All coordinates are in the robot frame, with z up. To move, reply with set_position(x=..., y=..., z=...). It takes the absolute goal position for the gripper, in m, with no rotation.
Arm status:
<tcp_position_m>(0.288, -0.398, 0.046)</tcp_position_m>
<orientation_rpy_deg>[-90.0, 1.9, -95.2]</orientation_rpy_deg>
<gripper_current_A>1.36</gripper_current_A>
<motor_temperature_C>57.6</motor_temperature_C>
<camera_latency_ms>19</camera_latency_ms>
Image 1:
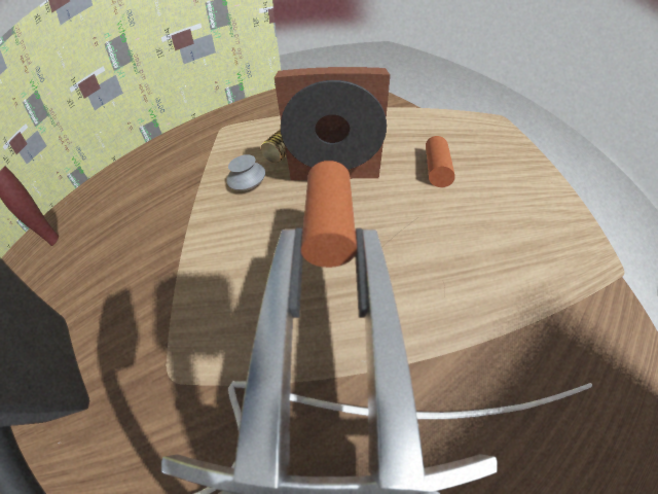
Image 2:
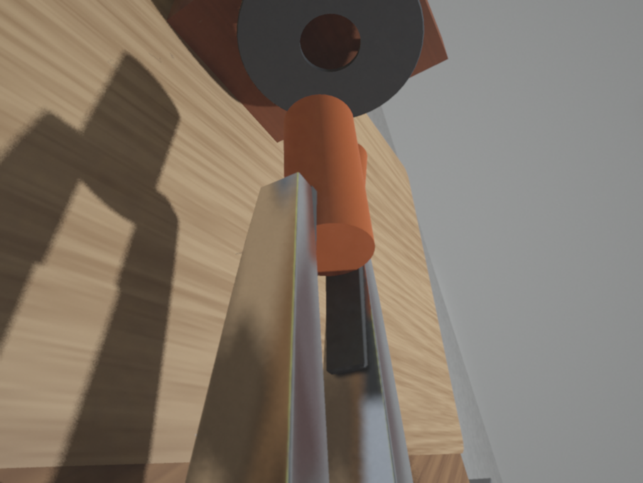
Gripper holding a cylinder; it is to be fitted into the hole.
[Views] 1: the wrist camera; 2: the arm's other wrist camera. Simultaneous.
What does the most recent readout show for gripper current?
1.36 A
